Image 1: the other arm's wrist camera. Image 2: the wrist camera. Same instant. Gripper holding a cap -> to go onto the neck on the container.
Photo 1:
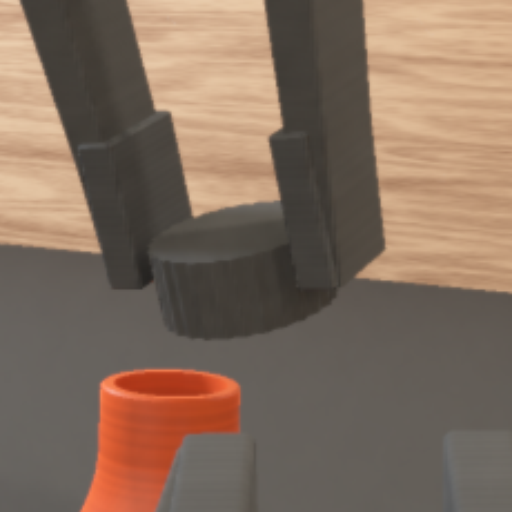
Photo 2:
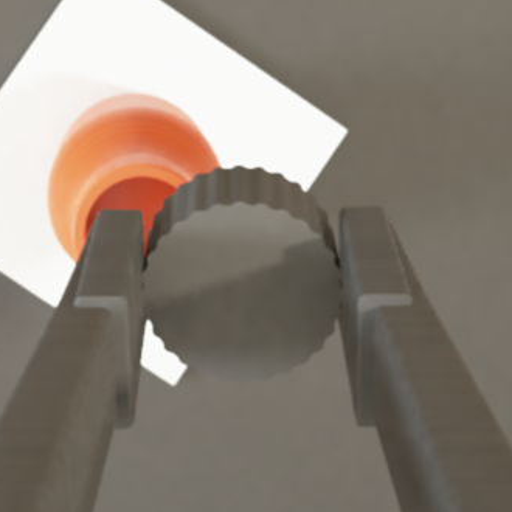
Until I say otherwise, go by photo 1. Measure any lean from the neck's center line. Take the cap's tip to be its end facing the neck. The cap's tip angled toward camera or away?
away

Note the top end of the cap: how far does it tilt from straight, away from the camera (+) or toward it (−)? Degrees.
-10°

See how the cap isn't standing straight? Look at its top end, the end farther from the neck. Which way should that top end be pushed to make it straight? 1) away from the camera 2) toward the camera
1

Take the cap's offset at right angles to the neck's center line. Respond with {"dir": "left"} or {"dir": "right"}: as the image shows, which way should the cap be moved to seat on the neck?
{"dir": "left"}

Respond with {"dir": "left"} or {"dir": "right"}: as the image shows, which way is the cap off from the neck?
{"dir": "right"}

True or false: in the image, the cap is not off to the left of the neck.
True

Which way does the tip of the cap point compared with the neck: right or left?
Right

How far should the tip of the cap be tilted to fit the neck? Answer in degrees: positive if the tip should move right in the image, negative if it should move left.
-13°

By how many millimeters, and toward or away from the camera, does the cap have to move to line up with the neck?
8.6 mm away from the camera.
